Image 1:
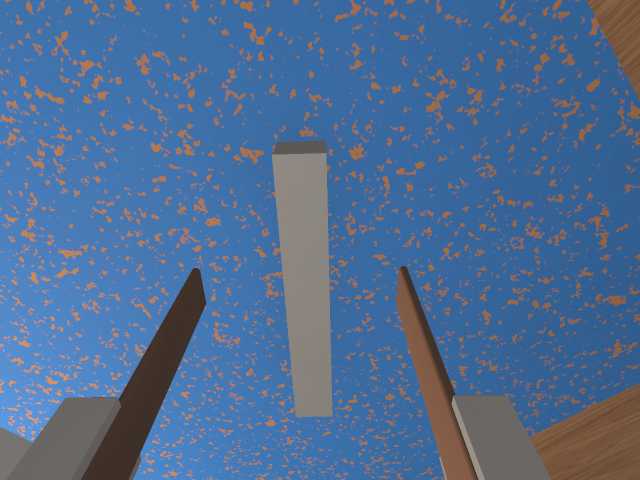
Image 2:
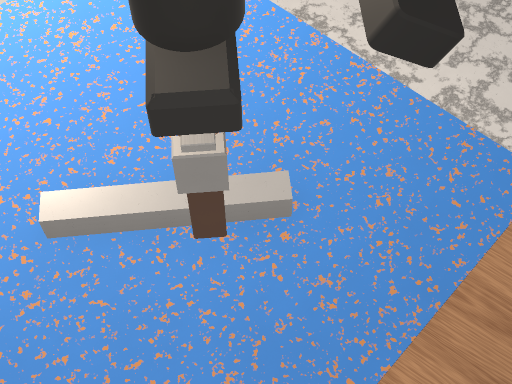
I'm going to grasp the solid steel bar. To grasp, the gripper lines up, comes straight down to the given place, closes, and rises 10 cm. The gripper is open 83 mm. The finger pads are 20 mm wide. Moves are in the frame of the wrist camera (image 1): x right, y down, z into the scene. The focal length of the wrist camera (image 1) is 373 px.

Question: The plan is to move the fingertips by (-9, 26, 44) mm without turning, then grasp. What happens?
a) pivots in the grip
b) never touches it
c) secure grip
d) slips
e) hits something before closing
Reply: c

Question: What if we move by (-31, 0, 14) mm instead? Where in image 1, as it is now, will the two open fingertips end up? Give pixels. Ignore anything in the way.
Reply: (146, 282) and (323, 281)

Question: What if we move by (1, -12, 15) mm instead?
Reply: (216, 257) and (392, 256)
